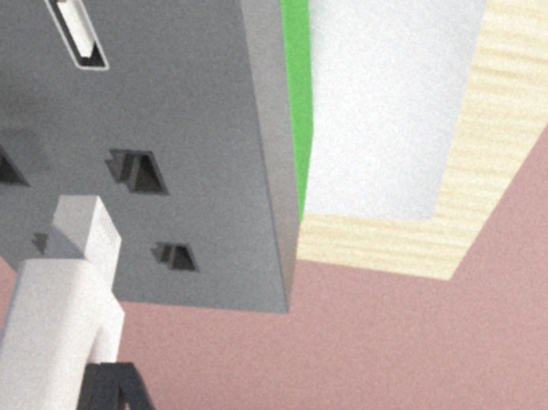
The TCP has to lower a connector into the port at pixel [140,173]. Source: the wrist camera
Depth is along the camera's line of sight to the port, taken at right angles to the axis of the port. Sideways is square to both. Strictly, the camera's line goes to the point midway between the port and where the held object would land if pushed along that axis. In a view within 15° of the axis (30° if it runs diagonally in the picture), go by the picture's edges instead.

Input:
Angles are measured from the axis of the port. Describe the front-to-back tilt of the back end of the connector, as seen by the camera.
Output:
Leaning toward the camera
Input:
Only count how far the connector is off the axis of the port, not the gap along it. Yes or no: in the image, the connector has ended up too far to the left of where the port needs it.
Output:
Yes
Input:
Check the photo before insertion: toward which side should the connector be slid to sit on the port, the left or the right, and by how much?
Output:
The right, 6.5 mm
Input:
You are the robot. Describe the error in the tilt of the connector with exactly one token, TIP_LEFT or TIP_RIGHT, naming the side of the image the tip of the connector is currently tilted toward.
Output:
TIP_LEFT
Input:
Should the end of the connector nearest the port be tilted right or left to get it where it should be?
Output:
right
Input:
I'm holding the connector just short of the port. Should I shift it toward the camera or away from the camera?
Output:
I should shift it away from the camera.
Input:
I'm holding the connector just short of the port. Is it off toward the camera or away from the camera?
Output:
It's off toward the camera.
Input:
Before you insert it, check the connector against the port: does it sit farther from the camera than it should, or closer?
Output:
Closer
